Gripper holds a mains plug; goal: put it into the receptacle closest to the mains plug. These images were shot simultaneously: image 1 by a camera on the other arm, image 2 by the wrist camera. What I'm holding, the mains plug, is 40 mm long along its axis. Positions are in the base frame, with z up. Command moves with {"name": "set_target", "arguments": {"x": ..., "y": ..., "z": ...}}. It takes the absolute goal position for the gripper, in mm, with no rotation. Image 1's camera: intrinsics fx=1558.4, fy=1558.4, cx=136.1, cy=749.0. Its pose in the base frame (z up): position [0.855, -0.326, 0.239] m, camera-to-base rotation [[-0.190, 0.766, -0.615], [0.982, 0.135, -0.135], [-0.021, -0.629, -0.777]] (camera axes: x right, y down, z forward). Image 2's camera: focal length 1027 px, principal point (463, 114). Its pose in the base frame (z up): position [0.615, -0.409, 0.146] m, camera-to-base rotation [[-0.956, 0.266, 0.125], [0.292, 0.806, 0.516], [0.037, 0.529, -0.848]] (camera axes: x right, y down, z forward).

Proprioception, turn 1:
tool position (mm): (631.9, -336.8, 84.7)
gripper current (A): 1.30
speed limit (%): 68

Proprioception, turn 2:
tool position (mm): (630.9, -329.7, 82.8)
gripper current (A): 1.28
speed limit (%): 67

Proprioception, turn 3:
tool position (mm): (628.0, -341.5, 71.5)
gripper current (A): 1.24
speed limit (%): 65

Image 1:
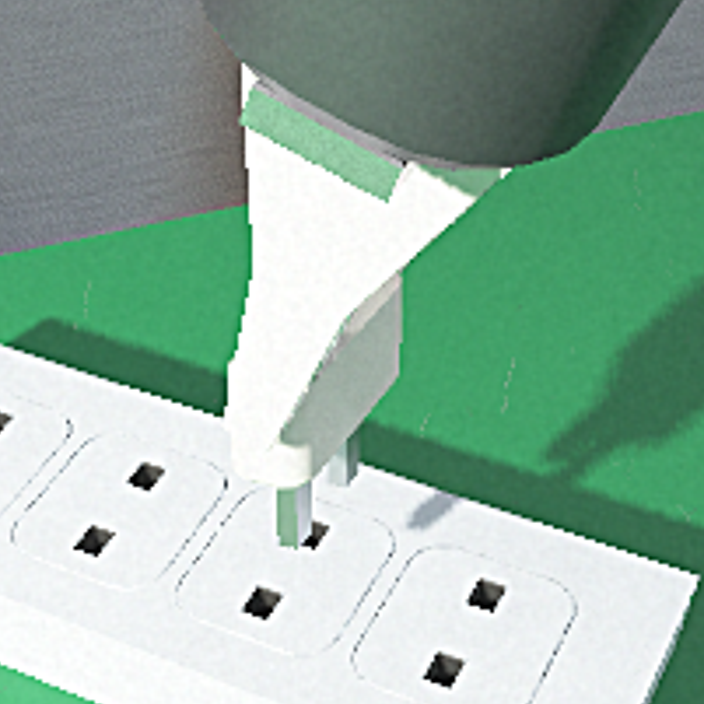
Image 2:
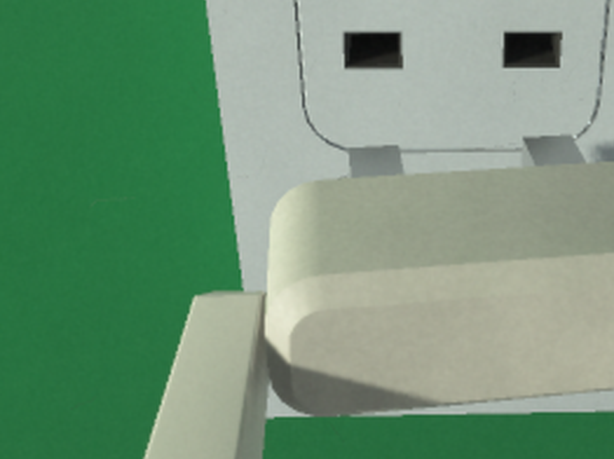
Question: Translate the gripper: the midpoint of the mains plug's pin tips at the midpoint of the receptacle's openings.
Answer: {"name": "set_target", "arguments": {"x": 626.8, "y": -347.0, "z": 54.3}}
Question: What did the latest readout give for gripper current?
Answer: 1.24 A
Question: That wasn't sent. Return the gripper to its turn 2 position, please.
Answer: {"name": "set_target", "arguments": {"x": 630.9, "y": -329.7, "z": 82.8}}
